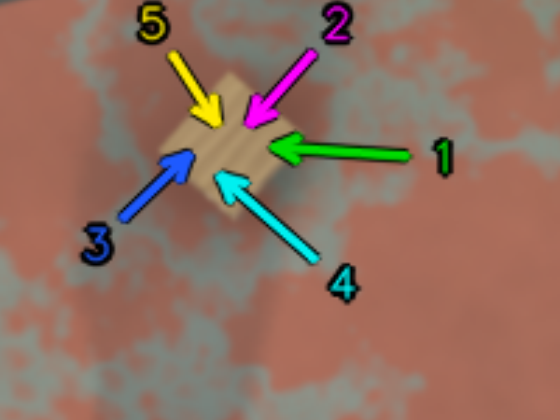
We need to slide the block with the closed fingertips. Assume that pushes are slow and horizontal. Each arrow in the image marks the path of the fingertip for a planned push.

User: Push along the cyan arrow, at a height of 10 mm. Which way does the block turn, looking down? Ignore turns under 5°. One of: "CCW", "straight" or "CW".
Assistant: CW
